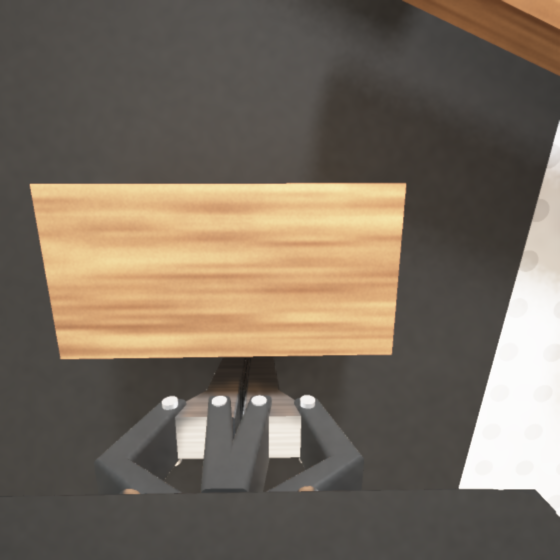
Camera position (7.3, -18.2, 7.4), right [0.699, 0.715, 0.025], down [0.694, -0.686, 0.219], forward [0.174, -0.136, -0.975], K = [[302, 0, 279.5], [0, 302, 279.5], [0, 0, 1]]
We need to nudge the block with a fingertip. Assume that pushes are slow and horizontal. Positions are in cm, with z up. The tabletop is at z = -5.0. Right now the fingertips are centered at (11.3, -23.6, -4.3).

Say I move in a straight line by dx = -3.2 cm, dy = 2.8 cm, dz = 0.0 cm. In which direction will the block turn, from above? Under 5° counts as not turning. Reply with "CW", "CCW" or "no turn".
no turn

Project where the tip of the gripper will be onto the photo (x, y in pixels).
(239, 274)

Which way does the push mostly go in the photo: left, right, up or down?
up

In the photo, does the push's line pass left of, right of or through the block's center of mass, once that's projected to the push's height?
Through it

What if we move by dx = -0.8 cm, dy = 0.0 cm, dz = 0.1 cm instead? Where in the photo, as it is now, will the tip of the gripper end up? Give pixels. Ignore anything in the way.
(234, 361)

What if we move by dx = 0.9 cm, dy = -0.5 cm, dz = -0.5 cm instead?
(255, 387)

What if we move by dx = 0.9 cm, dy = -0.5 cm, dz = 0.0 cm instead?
(254, 392)

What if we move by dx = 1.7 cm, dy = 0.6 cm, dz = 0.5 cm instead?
(287, 396)

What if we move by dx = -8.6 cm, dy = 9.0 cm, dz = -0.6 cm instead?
(253, 45)
